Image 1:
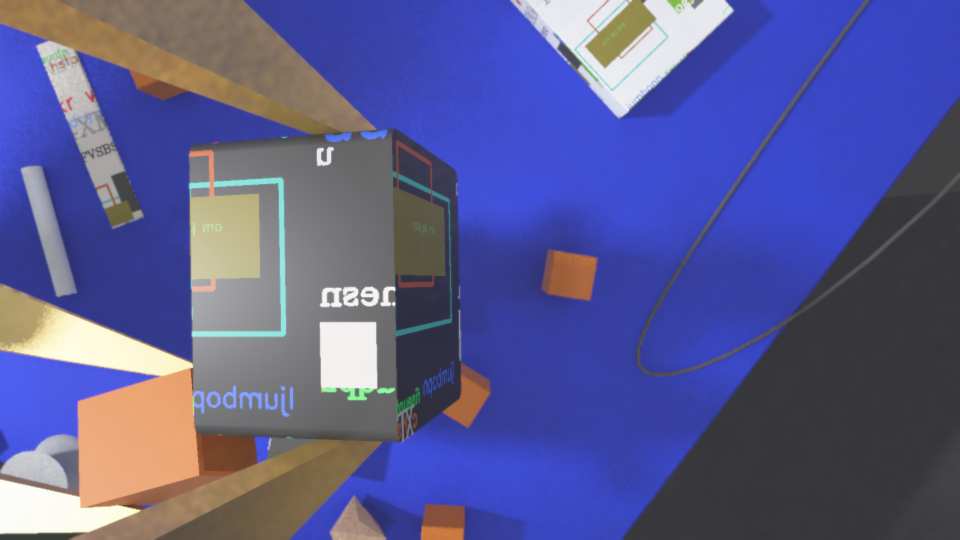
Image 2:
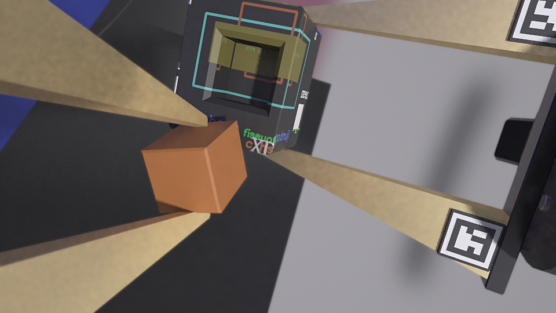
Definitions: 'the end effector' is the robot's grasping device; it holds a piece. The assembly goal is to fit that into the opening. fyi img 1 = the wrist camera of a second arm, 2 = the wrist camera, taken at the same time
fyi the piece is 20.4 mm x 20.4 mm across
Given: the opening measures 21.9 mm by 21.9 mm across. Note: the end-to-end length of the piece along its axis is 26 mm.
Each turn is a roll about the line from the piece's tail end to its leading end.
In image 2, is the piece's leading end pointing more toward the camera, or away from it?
Away

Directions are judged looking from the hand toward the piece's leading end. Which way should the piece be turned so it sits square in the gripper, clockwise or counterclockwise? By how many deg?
Clockwise, 0.2°
